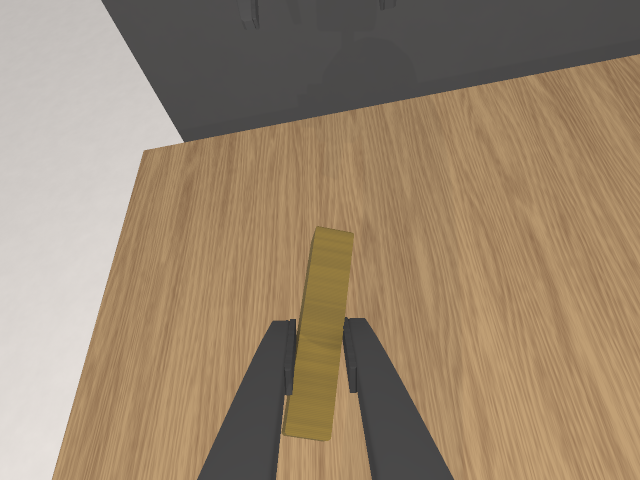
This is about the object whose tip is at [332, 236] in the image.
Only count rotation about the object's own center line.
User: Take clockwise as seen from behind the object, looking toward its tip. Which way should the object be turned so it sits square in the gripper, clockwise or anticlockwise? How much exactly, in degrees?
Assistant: 9° anticlockwise
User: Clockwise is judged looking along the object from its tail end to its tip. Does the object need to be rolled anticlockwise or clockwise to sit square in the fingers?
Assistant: Anticlockwise
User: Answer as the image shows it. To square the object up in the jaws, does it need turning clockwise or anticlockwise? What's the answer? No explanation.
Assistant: Anticlockwise
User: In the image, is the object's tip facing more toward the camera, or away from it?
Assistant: Away
